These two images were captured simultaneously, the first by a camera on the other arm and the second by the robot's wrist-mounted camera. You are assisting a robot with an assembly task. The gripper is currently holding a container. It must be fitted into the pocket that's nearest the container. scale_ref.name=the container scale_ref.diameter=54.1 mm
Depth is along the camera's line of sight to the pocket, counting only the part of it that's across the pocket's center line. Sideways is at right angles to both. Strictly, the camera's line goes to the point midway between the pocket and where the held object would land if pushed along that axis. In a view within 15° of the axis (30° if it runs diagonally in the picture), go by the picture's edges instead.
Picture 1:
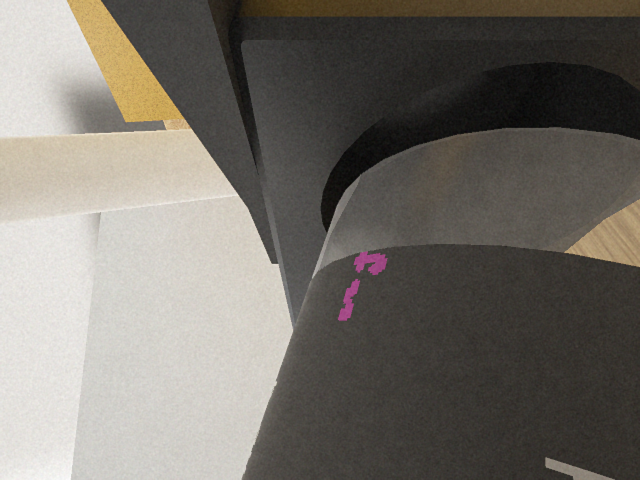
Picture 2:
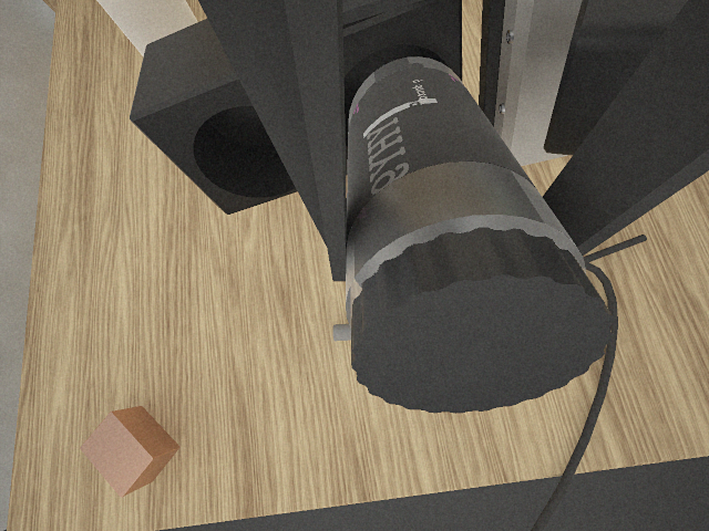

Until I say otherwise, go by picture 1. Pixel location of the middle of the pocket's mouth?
[463, 208]

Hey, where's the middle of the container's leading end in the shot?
[488, 248]

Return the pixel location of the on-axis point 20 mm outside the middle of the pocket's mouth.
[493, 300]

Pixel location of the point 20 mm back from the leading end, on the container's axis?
[481, 367]

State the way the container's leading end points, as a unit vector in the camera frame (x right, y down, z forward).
[0.30, -0.84, 0.46]

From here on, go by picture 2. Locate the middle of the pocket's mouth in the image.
[392, 109]

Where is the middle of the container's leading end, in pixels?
[407, 122]

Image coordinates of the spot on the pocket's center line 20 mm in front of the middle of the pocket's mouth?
[402, 137]

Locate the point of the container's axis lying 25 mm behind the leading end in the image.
[414, 147]

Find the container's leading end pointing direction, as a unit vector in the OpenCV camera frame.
[-0.01, -0.70, 0.72]

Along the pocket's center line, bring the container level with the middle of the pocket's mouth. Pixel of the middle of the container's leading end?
[401, 105]

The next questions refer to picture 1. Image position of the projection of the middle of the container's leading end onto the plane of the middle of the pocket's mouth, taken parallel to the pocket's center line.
[469, 194]

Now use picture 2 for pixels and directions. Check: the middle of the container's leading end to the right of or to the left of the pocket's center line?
Right

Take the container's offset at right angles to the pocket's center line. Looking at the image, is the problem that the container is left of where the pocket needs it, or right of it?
It's right of it.

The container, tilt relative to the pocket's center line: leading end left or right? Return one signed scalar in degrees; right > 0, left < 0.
2

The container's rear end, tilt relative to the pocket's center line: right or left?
Left

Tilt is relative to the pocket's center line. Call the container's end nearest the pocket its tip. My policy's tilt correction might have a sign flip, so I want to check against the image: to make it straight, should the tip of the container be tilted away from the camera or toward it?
The tip should be tilted toward the camera.

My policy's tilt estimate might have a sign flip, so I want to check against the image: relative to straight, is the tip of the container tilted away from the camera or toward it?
The tip is tilted away from the camera.

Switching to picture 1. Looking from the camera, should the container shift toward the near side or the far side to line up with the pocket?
Far side
